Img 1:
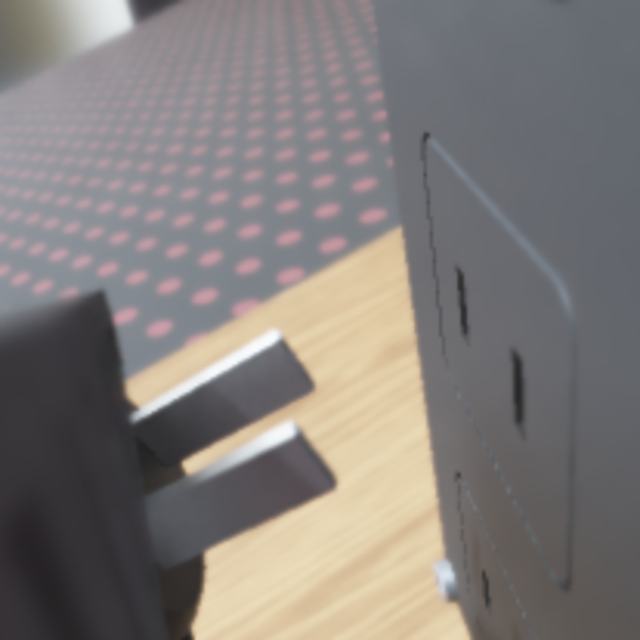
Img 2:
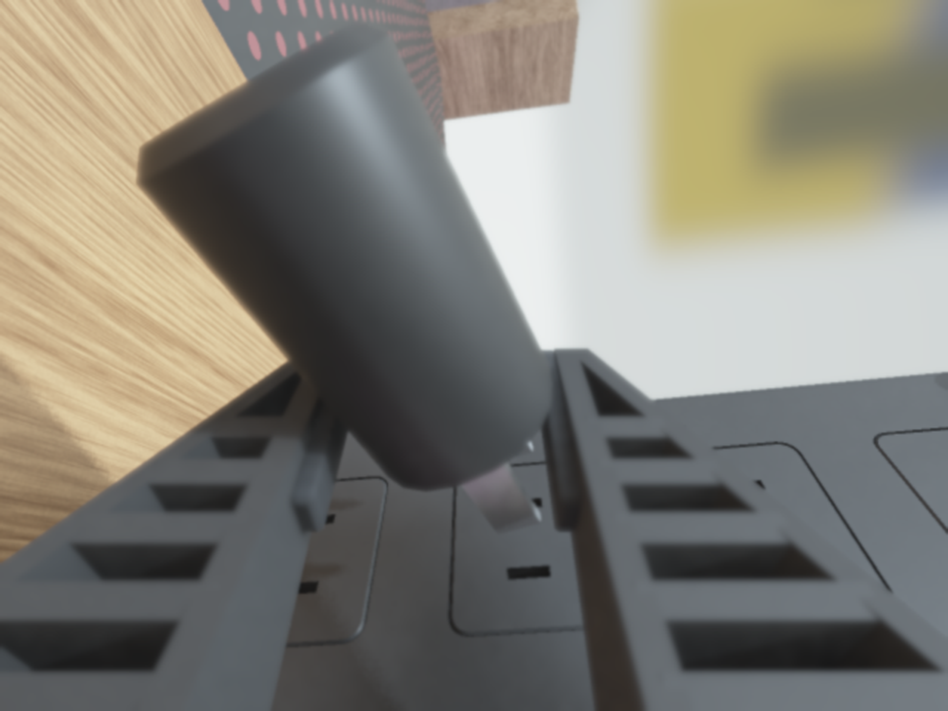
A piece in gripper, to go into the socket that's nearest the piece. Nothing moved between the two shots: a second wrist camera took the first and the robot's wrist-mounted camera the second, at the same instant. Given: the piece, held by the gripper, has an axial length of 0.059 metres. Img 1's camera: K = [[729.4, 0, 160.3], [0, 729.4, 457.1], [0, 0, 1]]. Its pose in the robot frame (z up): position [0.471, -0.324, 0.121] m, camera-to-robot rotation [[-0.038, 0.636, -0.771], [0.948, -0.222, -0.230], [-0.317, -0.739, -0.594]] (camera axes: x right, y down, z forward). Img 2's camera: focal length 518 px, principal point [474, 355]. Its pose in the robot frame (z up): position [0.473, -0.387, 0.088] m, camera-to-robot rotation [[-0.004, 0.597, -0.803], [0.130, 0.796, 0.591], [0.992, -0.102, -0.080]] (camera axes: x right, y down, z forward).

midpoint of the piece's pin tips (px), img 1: [308, 402]
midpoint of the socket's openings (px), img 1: [488, 346]
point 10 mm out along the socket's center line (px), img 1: [353, 380]
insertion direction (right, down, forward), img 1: [0.95, -0.23, -0.22]
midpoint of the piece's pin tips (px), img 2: [517, 488]
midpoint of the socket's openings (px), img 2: [525, 536]
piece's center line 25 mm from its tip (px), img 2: [438, 366]
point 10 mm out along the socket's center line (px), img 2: [520, 498]
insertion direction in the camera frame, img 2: [0.13, 0.79, 0.60]
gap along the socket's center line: 13.7 mm
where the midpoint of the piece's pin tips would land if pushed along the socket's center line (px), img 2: [523, 541]
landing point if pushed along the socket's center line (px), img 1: [492, 356]

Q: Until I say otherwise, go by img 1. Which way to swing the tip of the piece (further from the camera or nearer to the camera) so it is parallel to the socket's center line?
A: further

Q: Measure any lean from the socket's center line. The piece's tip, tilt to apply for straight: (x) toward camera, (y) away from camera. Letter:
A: y

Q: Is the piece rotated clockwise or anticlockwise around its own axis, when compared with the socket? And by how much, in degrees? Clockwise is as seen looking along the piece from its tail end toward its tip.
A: 0°

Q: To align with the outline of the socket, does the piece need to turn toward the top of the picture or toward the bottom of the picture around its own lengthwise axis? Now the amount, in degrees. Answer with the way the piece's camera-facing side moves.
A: 0°

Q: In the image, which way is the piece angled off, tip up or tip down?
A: Tip up

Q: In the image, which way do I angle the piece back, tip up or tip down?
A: Tip down

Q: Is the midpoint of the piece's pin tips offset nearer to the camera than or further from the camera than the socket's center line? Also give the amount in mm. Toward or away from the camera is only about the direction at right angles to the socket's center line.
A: 0.6 mm nearer

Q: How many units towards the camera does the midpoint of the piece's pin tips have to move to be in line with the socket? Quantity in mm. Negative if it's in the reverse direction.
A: -0.6

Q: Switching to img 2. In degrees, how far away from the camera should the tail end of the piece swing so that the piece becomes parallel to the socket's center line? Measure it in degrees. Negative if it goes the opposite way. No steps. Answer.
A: -1

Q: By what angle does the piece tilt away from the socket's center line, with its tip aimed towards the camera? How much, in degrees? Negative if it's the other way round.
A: 1
